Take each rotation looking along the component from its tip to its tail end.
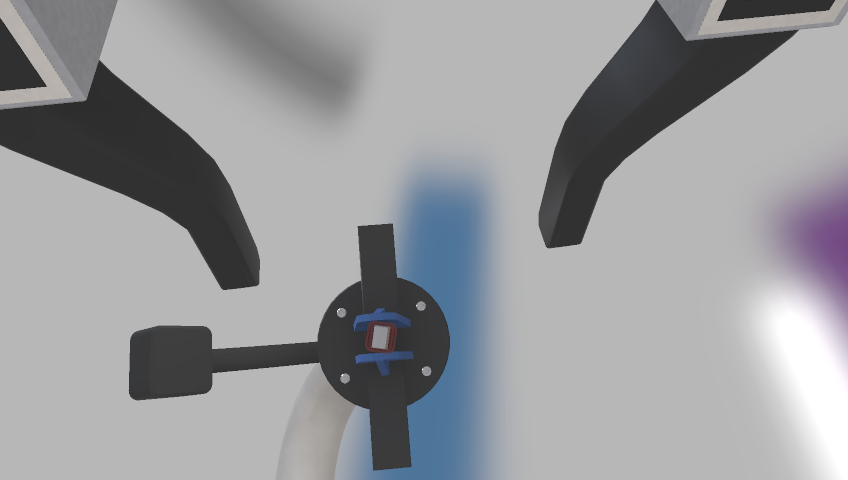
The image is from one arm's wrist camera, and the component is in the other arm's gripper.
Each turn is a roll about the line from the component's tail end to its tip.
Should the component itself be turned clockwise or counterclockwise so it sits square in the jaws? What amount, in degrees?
Counterclockwise, 12 degrees

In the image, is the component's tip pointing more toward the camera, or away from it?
Toward

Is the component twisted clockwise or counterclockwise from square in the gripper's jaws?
Clockwise
